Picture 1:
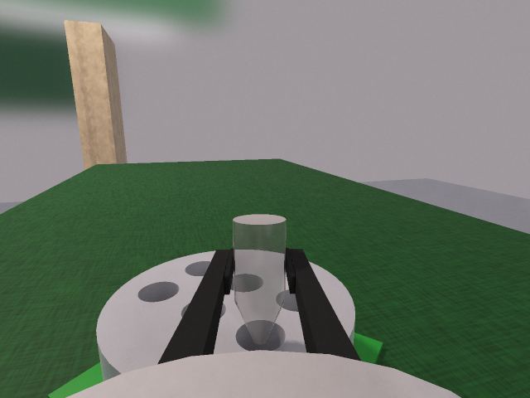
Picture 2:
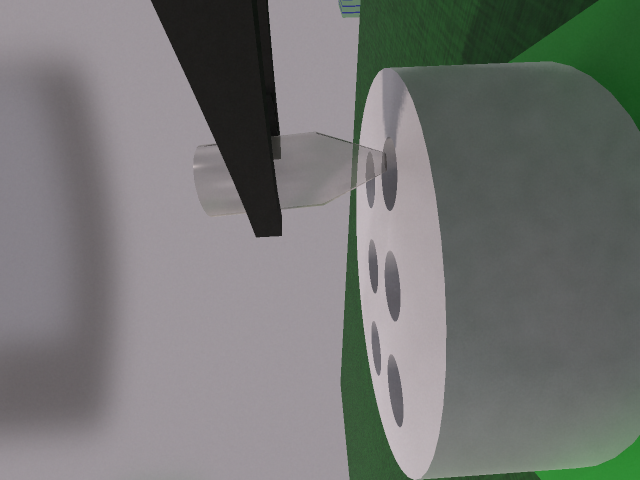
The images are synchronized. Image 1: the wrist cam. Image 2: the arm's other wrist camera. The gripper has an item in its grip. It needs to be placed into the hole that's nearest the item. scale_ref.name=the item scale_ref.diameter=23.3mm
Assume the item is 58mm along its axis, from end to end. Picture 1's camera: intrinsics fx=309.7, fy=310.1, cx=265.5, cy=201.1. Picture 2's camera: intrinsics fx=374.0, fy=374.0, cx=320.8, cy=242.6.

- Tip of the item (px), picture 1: (260, 340)
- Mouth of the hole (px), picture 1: (260, 335)
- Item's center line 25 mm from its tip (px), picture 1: (259, 289)
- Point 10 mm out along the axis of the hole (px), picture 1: (260, 316)
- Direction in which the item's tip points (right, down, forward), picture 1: [0.00, 0.99, 0.14]
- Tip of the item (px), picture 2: (385, 161)
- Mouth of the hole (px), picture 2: (388, 174)
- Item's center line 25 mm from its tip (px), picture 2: (307, 170)
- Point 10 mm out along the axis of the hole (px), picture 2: (358, 175)
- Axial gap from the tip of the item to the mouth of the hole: 2.1 mm
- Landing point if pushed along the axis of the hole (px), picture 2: (392, 161)
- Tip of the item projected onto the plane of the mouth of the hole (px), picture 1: (260, 344)
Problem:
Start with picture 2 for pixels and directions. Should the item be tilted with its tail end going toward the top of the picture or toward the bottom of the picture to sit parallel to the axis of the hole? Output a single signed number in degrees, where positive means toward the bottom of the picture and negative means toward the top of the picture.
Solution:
-3
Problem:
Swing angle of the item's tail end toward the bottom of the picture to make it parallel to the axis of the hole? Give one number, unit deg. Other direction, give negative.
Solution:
-3
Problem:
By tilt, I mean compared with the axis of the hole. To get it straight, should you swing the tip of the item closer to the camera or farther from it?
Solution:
farther
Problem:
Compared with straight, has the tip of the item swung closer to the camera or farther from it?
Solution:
closer
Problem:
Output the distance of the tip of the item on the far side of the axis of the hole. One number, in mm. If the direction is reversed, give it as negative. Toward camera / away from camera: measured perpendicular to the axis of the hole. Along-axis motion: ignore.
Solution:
-5.6
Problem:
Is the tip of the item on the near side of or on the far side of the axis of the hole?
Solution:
Near side
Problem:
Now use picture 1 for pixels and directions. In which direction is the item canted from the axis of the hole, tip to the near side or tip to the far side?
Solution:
Near side
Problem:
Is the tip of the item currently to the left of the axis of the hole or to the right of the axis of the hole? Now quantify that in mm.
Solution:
0.3 mm left
